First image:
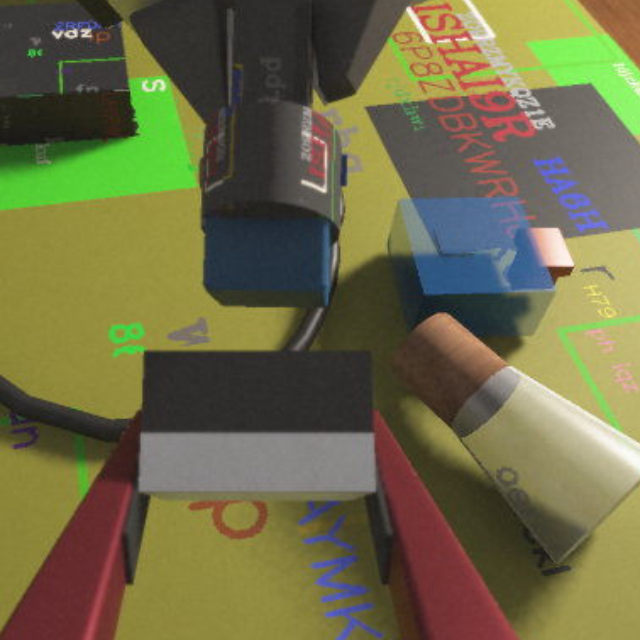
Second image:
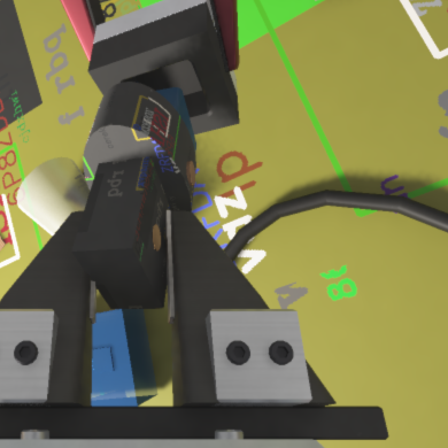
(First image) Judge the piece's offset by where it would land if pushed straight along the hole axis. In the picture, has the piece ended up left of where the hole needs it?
No

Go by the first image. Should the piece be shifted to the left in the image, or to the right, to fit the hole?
It should be shifted to the left.

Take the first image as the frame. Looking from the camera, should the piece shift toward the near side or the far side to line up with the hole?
Far side

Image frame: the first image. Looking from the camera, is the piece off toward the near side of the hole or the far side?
Near side

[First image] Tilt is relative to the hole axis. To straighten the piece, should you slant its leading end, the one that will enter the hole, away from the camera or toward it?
toward

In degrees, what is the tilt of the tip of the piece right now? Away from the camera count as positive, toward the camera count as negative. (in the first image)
+8°

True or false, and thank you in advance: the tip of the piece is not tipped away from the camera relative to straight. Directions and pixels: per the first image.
False

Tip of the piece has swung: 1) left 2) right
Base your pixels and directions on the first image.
1

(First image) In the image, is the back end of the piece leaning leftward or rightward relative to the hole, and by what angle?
Rightward, 2°
